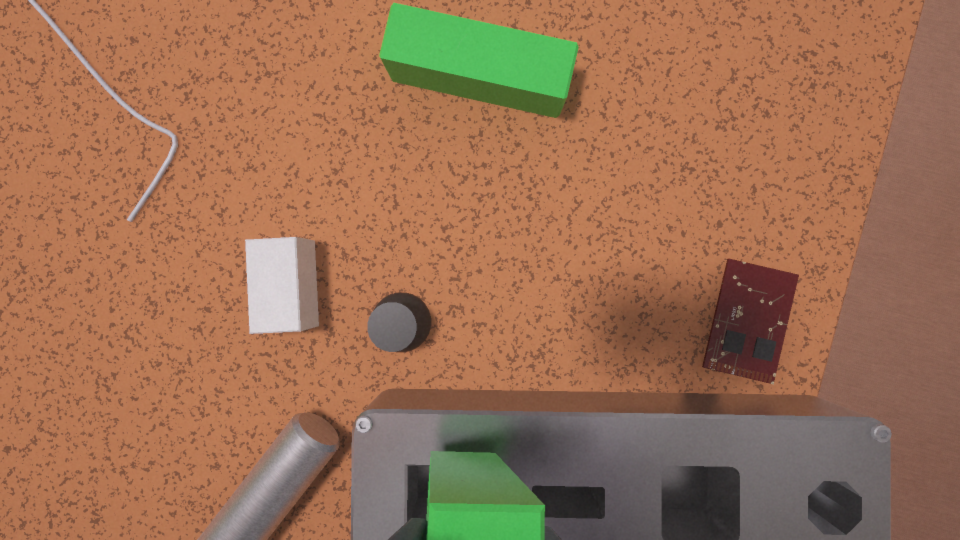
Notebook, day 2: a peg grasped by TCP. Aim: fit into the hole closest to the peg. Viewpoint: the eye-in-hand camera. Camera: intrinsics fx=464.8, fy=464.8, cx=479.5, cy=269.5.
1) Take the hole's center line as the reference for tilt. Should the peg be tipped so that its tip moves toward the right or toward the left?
Its tip should move toward the right.

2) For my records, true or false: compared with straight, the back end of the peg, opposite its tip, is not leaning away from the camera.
True

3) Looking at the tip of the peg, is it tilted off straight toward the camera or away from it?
Away

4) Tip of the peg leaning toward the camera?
No

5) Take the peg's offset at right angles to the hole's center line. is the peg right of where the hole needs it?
yes

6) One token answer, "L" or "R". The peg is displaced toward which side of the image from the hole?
R

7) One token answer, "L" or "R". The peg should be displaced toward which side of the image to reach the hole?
L

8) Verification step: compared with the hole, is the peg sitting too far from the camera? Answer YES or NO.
NO

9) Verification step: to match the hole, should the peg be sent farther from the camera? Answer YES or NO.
YES

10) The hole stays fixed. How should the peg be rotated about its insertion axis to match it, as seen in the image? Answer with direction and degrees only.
counterclockwise 2.3 degrees
